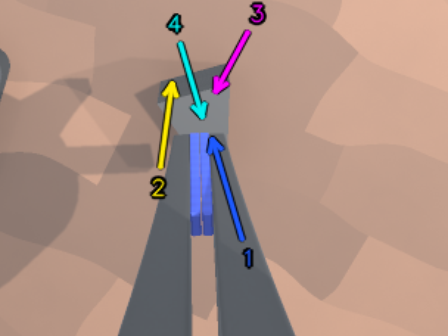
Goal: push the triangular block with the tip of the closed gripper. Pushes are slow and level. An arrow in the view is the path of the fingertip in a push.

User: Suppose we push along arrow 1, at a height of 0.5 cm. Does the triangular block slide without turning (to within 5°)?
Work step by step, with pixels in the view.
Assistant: The push goes from (242, 239) to (212, 139).
In the view, it goes mostly up.
The center of mass is at (203, 116). Projected to the push's height, it's at (203, 110).
The push's line passes through the center of mass.
Pushing up, through the center of mass, slides it with almost no turn.
Answer: Yes.
